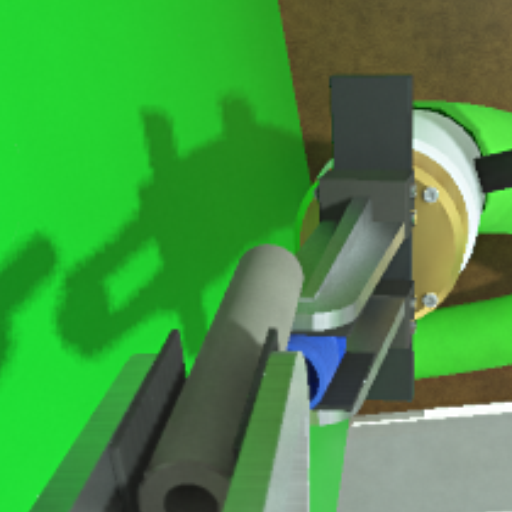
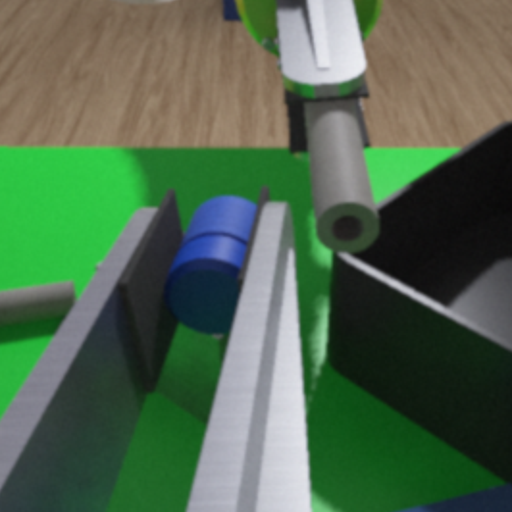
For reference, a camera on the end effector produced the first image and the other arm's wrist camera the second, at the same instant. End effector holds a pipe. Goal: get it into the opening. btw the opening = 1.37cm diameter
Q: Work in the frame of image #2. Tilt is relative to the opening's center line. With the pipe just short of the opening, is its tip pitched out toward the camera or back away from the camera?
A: Back away from the camera
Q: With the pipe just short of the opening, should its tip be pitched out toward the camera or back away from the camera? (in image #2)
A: Out toward the camera
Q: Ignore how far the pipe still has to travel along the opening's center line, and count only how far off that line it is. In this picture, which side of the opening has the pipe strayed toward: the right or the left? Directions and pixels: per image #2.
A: It has strayed toward the right.
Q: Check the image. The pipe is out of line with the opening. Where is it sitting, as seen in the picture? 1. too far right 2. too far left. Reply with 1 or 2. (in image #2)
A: 1
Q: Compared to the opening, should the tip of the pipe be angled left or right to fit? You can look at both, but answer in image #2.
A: Left.
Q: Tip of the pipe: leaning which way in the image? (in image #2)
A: Right
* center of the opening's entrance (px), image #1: (287, 379)
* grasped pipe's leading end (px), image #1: (269, 276)
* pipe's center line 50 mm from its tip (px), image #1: (225, 406)
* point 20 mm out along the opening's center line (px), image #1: (260, 422)
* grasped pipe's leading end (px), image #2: (347, 228)
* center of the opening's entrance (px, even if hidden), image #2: (231, 232)
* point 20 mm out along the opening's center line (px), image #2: (244, 188)
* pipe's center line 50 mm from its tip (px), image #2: (330, 114)
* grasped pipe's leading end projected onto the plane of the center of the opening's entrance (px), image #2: (347, 234)
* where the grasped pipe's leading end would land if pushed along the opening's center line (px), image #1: (272, 272)
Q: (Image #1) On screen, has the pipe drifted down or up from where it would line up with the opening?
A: Up
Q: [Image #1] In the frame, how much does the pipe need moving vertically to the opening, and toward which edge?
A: 23 mm, toward the bottom edge
